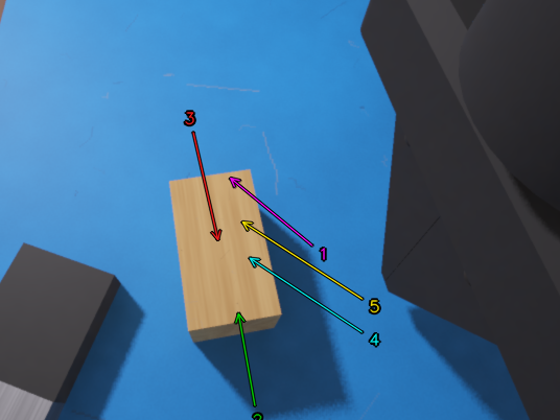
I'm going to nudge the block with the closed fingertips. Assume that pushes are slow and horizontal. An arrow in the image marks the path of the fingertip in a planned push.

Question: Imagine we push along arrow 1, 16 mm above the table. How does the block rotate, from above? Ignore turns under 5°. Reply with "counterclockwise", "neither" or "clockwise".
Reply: counterclockwise

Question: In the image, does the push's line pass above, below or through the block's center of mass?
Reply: Above it

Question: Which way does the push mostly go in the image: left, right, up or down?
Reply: left

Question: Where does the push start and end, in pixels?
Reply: From (312, 245) to (230, 178)
